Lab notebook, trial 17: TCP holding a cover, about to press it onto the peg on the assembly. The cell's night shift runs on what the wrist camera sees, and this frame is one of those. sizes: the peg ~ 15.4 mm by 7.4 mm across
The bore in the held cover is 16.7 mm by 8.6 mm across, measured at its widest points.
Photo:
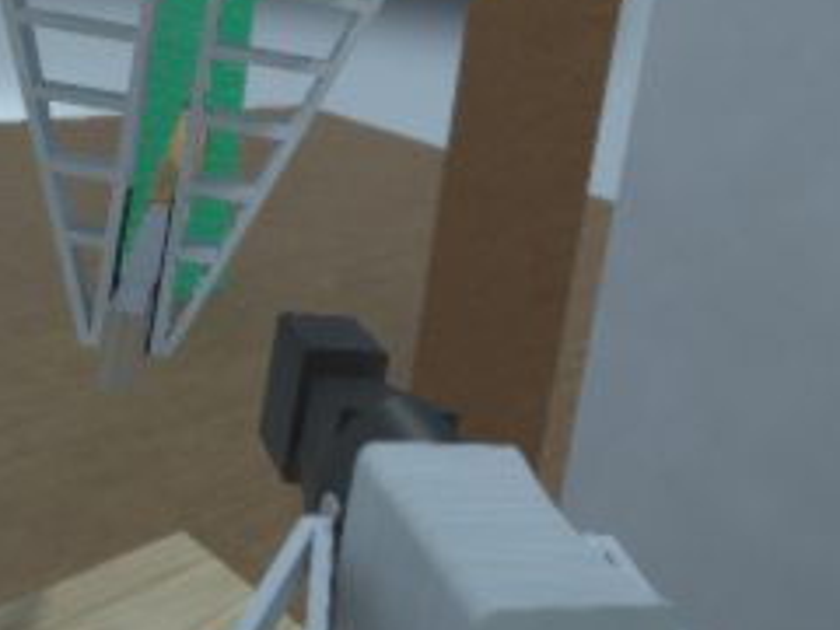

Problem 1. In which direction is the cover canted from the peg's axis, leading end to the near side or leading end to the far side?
Far side

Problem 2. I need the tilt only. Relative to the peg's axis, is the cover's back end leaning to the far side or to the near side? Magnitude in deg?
7° to the near side

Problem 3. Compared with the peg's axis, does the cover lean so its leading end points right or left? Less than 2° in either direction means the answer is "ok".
Left

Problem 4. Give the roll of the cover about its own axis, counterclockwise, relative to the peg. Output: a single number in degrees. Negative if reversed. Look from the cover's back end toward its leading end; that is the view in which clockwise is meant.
-1

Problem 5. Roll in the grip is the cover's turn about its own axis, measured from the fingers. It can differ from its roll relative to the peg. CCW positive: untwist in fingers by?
+7°

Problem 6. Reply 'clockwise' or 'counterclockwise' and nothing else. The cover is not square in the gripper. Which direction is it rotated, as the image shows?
clockwise

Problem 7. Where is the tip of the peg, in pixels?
(120, 352)

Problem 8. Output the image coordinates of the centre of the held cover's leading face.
(307, 375)

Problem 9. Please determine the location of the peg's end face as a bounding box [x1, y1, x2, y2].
[92, 309, 147, 395]

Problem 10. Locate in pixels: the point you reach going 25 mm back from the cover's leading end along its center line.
(351, 440)

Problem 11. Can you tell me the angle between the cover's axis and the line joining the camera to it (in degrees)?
28

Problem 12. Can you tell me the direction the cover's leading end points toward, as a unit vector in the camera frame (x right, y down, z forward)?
[-0.31, -0.15, 0.94]

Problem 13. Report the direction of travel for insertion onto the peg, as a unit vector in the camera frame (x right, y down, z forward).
[-0.07, -0.24, 0.97]

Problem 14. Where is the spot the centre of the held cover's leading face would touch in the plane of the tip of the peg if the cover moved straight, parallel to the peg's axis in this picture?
(306, 367)

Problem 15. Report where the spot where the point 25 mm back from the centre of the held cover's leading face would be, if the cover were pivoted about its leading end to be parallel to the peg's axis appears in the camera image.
(310, 456)
